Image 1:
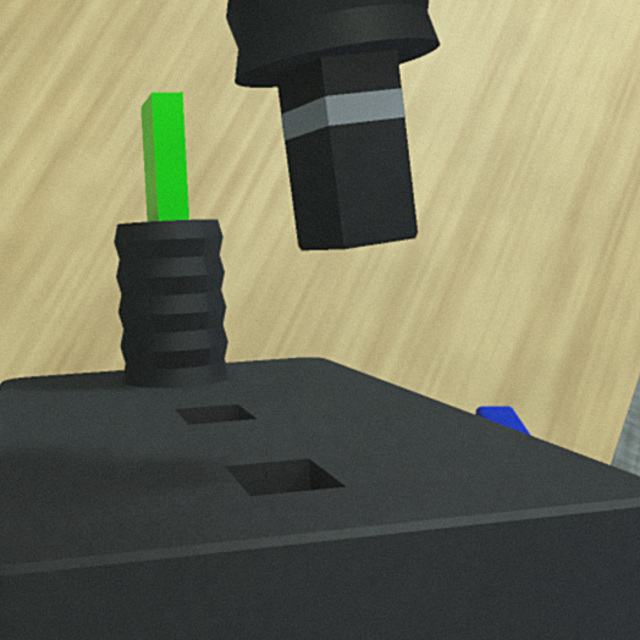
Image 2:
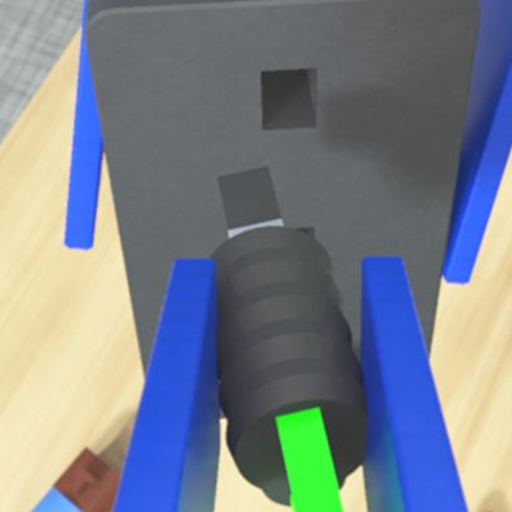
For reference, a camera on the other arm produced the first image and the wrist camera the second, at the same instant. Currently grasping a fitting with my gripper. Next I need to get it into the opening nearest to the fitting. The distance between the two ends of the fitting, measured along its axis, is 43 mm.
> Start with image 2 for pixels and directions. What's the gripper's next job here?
Swing the fitting's rear end 5 degrees left, pivoting on its tip. Roll it 6 degrees clockwise, as seen from its rear end. Move the fitting 5 mm right and 1 mm farther from the camera. Then guide it straight in.
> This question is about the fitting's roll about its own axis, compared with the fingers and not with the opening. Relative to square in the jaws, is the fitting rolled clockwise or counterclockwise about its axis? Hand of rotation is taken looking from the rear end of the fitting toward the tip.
counterclockwise
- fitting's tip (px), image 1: [356, 245]
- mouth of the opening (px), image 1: [281, 476]
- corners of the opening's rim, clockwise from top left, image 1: [224, 466], [309, 458], [346, 486], [250, 496]
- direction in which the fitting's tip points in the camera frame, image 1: [0.14, 0.98, 0.13]
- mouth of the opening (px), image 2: [289, 99]
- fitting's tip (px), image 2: [248, 196]
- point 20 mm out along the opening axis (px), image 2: [308, 234]
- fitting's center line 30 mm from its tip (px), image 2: [307, 459]
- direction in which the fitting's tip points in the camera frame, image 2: [-0.20, -0.70, 0.69]
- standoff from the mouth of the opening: 15 mm
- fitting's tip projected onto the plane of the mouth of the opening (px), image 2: [239, 99]
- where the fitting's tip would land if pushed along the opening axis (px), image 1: [363, 470]
